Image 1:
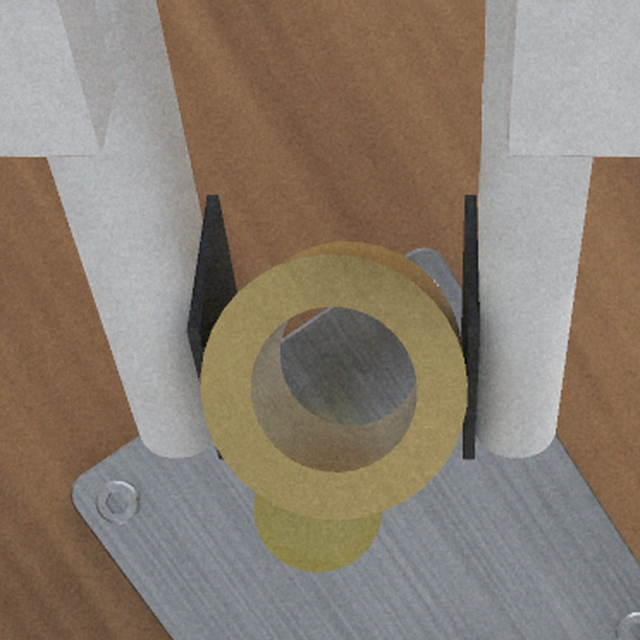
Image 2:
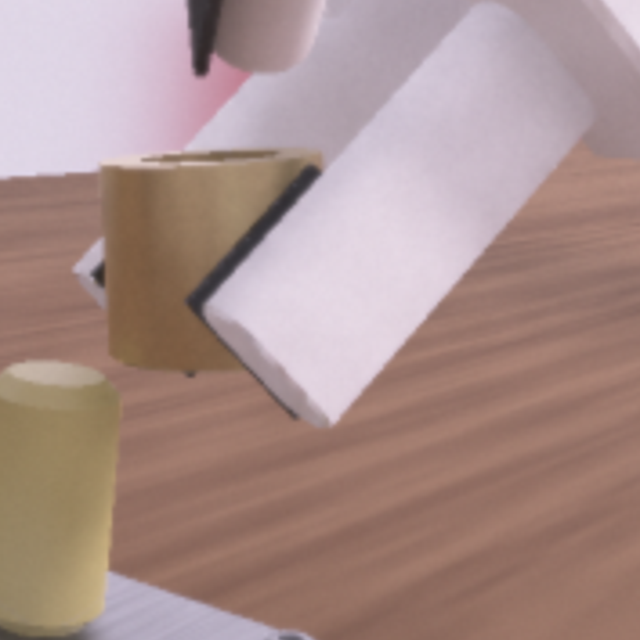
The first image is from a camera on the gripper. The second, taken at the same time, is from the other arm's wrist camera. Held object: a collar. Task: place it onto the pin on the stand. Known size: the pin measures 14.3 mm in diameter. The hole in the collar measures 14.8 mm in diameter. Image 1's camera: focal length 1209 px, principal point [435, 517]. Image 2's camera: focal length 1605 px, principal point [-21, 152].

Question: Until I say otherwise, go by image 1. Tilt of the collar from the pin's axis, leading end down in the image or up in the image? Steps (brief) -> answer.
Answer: Leading end at [350, 356]
20 mm back along its center line: [335, 389]
If it were straight, that would be at [354, 364]
The difference has a component of 24.9 px down in the image
At about 11.33 px/mm, that's 24.9 / 11.33 = 2.2 mm
Its rear end leans asin(2.2 / 20) = 6° that way, so its leading end points up in the image
Answer: Up
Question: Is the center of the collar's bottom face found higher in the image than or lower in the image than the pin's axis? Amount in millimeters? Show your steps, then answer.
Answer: Leading end at [350, 356], pin at [318, 512]
Gap along the axis ≈ 3.3 mm
Pushed straight on, it lands at [349, 355]
Its miss has a component of 156.7 px up in the image
Scale that way ≈ 9.19 px/mm
Offset = 156.7 / 9.19 = 17.1 mm
Answer: Higher, 17.1 mm
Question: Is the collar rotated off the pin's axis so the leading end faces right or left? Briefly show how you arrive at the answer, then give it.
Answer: Leading end at [350, 356]
20 mm back along its center line: [335, 389]
If it were straight, that would be at [354, 364]
The difference has a component of 19.5 px left
At about 11.26 px/mm, that's 19.5 / 11.26 = 1.7 mm
Its rear end leans asin(1.7 / 20) = 5° that way, so its leading end points right
Answer: Right
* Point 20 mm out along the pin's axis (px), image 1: [316, 546]
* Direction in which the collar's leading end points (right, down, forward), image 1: [0.00, -0.27, 0.96]
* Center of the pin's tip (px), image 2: [56, 373]
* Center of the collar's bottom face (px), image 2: [219, 350]
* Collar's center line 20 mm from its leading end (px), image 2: [209, 165]
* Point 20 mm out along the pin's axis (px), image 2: [70, 188]
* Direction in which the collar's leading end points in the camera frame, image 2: [0.06, 1.00, 0.06]
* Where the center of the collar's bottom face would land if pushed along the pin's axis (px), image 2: [216, 380]
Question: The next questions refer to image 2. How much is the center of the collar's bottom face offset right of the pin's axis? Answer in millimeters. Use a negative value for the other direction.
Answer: 17.0
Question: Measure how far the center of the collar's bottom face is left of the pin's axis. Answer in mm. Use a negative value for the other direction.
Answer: -17.0
